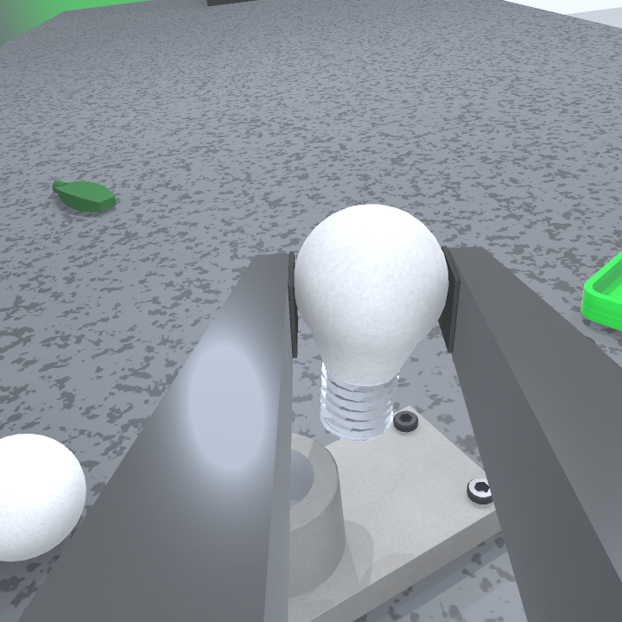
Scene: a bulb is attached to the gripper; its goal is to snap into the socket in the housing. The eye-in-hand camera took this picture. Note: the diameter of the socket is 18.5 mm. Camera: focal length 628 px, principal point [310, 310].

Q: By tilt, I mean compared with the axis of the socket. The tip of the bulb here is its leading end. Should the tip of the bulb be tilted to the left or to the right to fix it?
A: The tip should be tilted to the right.
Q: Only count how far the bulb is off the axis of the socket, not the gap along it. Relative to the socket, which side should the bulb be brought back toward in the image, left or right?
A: Left
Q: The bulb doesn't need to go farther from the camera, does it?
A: No, it doesn't.
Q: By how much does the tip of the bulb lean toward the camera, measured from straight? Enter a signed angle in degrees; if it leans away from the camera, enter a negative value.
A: -2°
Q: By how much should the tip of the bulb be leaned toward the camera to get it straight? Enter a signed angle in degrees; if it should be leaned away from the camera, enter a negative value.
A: 2°
